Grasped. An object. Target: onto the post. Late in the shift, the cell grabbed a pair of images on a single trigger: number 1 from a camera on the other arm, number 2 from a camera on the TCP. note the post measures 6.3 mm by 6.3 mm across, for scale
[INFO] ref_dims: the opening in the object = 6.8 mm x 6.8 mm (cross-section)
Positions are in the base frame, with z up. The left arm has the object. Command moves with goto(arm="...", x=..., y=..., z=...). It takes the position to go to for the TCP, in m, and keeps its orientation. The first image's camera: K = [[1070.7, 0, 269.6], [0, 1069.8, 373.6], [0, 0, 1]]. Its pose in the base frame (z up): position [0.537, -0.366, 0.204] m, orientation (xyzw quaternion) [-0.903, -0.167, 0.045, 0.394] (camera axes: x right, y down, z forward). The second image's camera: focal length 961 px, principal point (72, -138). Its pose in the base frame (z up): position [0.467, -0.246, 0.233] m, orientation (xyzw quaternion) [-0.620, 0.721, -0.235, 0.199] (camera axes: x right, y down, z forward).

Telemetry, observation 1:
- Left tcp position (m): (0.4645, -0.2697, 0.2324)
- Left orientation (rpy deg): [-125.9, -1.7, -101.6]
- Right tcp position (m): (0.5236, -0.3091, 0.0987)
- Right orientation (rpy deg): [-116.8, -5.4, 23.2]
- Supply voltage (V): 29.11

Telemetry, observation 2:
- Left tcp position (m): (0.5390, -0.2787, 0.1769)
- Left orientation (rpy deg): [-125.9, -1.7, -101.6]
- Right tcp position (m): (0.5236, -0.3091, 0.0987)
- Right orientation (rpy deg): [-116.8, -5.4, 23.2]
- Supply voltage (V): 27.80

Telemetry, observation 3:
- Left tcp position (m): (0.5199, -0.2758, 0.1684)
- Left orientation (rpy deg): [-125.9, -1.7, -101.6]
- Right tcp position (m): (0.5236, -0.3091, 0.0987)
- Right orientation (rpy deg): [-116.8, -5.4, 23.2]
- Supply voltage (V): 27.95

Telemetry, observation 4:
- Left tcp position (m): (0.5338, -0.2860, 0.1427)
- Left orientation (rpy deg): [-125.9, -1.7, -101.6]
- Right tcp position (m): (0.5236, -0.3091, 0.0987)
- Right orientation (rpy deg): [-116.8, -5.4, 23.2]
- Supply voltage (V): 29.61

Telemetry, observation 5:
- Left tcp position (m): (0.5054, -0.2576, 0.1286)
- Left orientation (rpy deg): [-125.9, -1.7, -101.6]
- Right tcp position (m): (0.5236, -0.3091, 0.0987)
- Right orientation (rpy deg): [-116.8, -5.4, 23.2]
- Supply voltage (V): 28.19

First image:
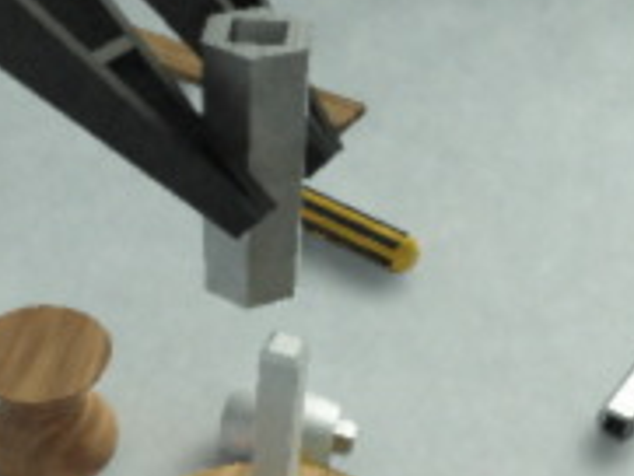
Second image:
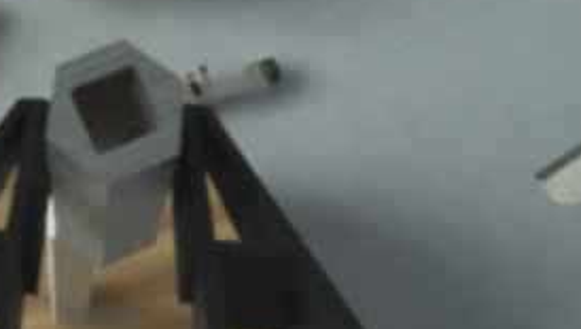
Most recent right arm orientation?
[-116.8, -5.4, 23.2]
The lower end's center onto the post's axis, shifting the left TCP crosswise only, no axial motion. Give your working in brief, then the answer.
Now at (0.5054, -0.2576, 0.1286)
Move by (0.0043, 0.0039, 0.0000)
x: 0.5054 + 0.0043 = 0.5097
y: -0.2576 + 0.0039 = -0.2537
z: 0.1286 + 0.0000 = 0.1286
Answer: goto(arm="left", x=0.5097, y=-0.2537, z=0.1286)
